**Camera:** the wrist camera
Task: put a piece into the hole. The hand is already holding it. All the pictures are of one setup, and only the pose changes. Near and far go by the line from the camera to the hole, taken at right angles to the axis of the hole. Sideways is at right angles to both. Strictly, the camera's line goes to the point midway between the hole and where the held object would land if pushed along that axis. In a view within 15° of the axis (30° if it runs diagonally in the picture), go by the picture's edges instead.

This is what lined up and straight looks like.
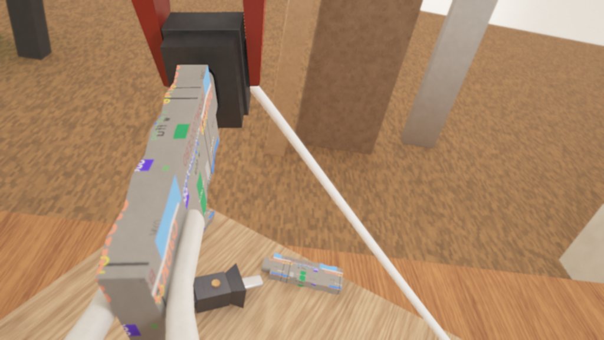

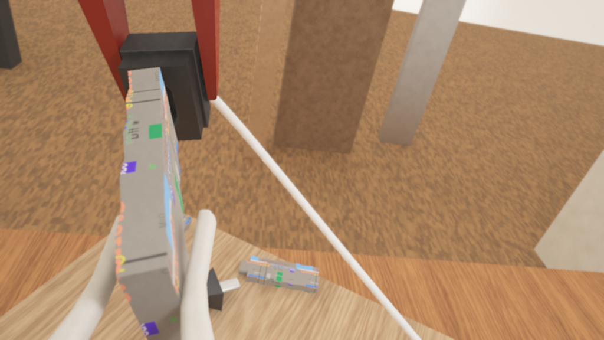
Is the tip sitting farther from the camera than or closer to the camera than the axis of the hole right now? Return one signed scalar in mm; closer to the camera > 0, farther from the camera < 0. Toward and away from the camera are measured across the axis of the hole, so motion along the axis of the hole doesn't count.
7.9
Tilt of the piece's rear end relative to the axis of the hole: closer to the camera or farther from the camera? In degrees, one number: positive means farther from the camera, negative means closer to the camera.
-5.2
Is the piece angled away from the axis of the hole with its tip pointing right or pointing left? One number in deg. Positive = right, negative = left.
-9.3
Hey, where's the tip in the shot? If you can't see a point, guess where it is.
(154, 95)
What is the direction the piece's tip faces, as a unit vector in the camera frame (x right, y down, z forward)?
[-0.27, -0.63, 0.73]

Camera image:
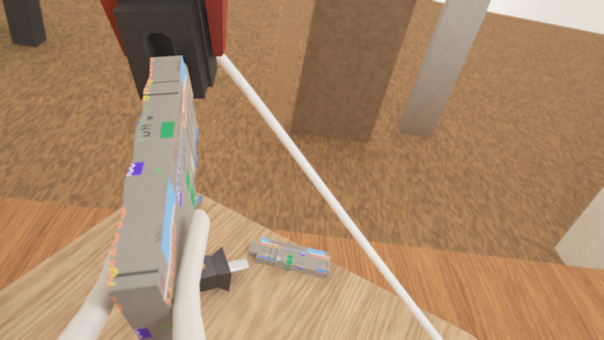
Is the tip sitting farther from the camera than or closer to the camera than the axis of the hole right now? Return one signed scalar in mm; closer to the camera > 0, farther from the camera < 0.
-2.3
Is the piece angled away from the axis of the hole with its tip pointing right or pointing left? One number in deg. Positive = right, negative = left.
-7.1
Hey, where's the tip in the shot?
(178, 80)
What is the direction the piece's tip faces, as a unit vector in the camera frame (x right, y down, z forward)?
[-0.14, -0.71, 0.69]

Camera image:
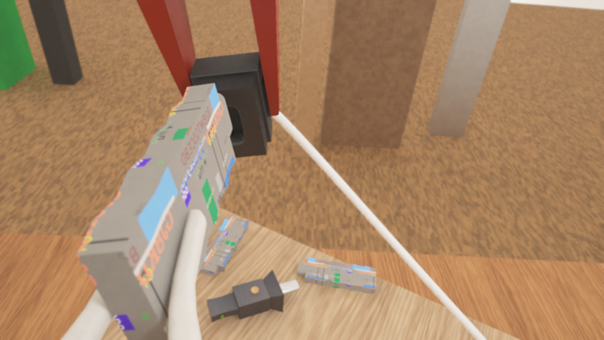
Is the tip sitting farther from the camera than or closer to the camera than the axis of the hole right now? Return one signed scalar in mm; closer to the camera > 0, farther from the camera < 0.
9.6
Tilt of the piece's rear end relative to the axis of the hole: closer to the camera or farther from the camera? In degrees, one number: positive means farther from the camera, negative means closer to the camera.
-7.7
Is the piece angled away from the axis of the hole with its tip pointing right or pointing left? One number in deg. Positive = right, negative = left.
5.5
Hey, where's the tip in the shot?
(218, 113)
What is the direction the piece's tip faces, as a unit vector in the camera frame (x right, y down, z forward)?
[0.03, -0.54, 0.84]

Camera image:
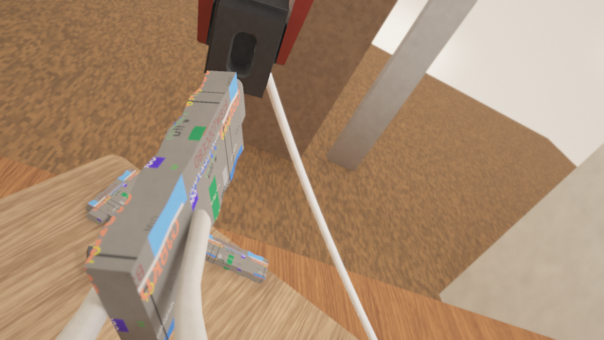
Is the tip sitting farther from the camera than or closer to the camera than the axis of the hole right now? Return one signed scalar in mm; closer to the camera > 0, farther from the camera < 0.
-6.8
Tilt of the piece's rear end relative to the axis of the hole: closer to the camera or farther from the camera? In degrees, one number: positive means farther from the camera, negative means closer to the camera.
-0.7
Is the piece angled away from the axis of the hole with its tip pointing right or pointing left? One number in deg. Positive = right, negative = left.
8.6
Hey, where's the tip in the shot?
(233, 98)
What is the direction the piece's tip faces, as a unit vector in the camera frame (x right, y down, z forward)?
[0.11, -0.62, 0.77]

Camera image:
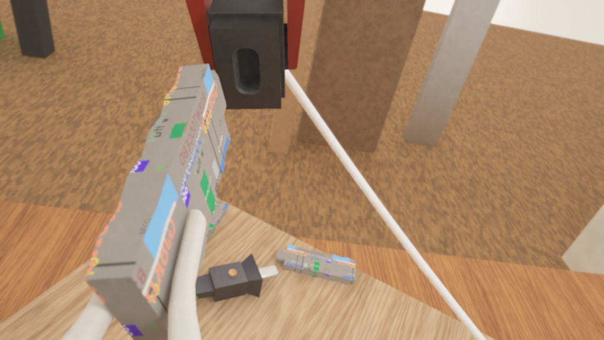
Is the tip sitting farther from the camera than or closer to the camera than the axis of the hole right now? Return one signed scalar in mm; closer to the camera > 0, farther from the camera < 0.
-5.0
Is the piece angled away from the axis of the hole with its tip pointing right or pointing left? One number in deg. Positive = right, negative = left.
2.0
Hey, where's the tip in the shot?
(211, 90)
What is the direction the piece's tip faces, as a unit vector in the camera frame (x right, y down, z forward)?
[0.00, -0.66, 0.75]

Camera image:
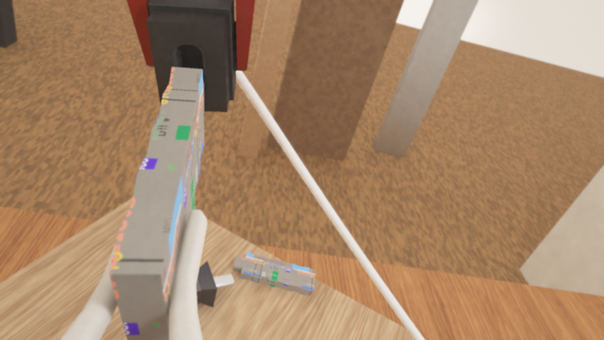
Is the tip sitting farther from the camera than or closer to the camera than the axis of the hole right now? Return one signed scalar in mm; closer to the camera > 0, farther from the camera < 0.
-8.2
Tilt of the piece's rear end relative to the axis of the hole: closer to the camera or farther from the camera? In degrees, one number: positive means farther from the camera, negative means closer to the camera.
-1.4
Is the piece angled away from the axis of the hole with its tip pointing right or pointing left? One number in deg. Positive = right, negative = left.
-1.5
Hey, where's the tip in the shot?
(192, 94)
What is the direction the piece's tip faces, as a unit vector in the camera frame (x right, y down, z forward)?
[-0.09, -0.64, 0.76]

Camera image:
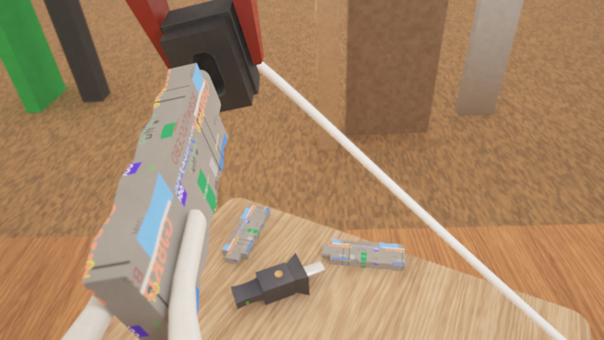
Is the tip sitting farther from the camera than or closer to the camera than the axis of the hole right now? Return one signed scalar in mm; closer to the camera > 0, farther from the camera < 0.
0.0
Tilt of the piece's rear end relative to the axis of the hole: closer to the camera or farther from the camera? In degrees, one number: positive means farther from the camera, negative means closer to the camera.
0.1
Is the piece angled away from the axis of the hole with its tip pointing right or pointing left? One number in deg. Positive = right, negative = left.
0.1
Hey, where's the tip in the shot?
(204, 90)
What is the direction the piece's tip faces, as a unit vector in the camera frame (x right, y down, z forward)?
[-0.03, -0.66, 0.75]
